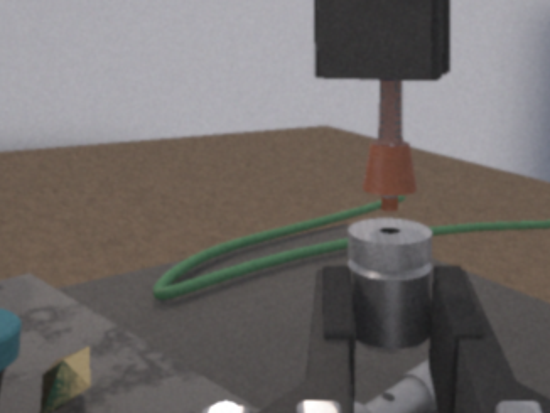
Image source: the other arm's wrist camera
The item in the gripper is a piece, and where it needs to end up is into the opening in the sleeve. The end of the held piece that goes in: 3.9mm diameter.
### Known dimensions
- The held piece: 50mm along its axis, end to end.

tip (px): [389, 209]
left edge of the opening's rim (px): [379, 230]
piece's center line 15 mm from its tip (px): [390, 142]
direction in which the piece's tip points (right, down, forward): [-0.01, 1.00, 0.04]
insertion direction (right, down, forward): [-0.01, 1.00, 0.04]

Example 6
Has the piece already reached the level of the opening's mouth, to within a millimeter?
no
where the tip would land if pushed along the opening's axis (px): [389, 227]
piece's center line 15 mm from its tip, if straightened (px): [390, 142]
